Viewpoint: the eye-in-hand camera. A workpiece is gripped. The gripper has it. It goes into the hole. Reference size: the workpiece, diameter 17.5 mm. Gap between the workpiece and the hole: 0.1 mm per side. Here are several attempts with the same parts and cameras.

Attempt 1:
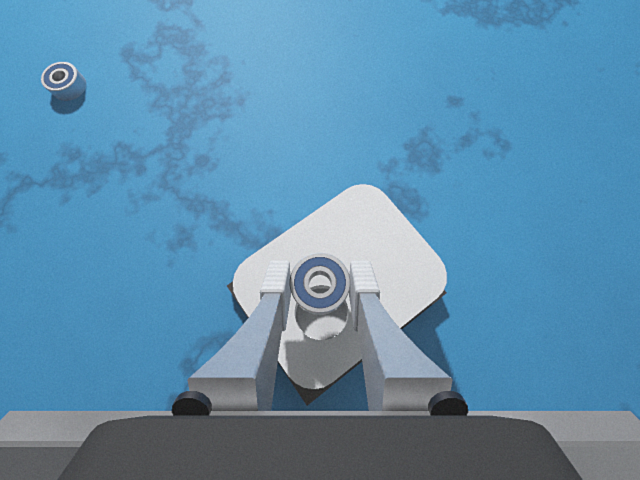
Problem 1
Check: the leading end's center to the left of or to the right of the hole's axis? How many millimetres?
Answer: 1 mm left
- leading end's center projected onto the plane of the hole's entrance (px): x=319, y=289

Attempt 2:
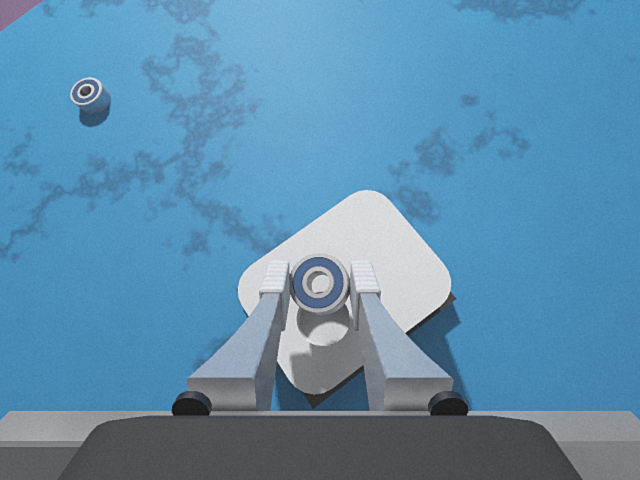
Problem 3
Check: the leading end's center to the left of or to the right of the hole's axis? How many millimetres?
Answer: 1 mm right
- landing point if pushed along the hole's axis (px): x=324, y=290

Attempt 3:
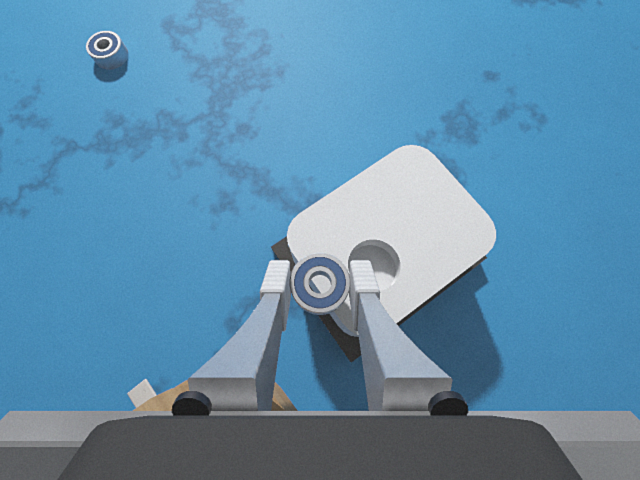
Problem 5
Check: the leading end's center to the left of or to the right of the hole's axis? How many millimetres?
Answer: 18 mm left
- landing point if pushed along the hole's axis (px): x=319, y=289

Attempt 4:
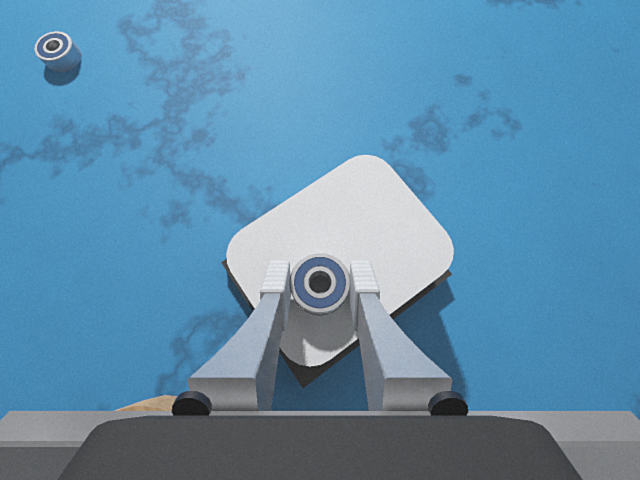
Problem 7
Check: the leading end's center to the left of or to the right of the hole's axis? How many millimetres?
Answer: 0 mm
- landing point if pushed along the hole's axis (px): x=319, y=286

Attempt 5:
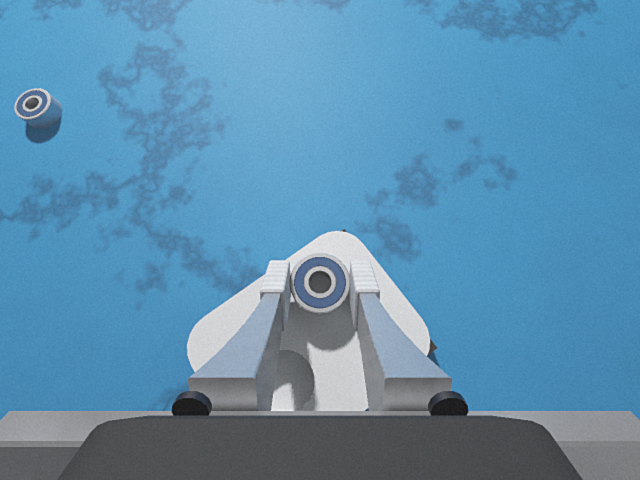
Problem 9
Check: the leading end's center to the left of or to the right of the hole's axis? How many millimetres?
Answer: 10 mm right
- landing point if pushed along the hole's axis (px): x=320, y=286

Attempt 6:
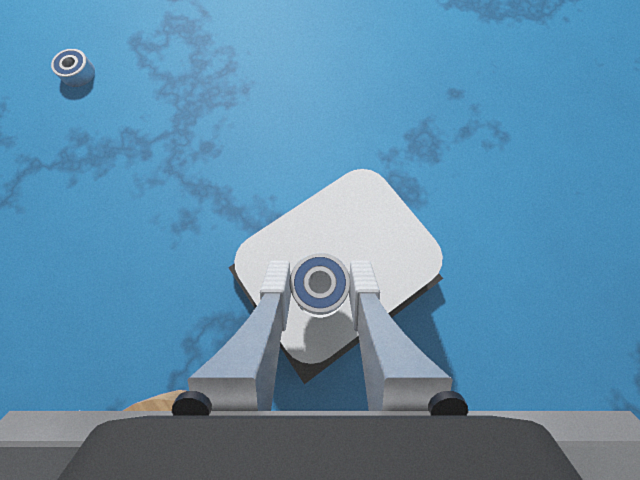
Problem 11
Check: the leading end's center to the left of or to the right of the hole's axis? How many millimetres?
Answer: 0 mm
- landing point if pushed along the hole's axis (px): x=319, y=290

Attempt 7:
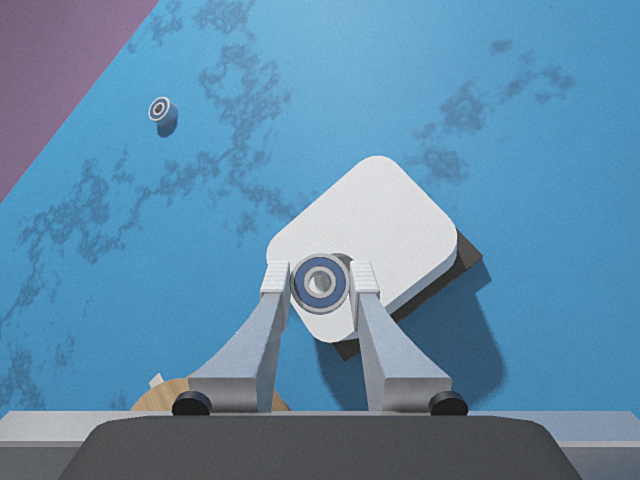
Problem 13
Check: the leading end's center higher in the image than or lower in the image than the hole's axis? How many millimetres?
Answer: 5 mm lower
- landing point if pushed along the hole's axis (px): x=340, y=291

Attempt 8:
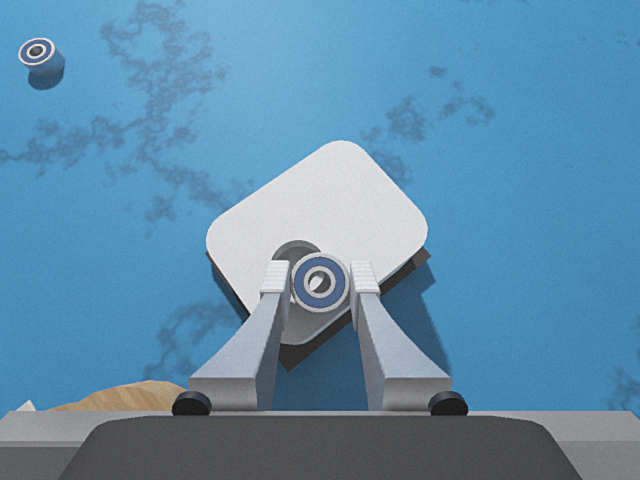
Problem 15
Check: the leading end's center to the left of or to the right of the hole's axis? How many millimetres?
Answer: 7 mm right
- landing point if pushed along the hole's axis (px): x=320, y=286
